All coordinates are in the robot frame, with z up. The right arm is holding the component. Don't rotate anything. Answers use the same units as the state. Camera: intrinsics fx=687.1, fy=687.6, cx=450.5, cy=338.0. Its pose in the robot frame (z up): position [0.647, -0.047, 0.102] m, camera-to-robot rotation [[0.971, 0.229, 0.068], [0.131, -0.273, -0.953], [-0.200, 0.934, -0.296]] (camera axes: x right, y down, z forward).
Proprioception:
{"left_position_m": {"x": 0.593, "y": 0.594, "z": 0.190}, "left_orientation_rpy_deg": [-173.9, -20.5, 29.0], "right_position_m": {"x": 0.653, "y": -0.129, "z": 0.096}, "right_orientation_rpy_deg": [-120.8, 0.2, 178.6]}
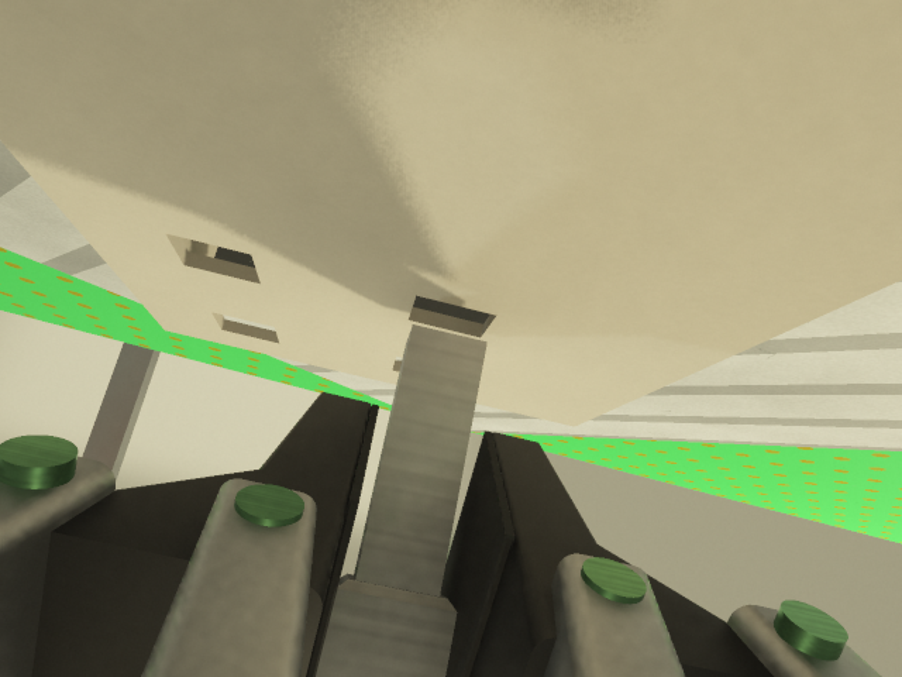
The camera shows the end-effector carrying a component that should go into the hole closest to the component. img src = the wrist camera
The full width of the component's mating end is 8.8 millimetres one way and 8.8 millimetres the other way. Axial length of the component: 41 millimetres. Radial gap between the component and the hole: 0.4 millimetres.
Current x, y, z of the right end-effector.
{"x": 0.653, "y": -0.129, "z": 0.096}
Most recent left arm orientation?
[-173.9, -20.5, 29.0]
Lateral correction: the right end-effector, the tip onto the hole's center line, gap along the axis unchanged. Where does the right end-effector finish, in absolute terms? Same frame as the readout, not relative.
{"x": 0.653, "y": -0.129, "z": 0.096}
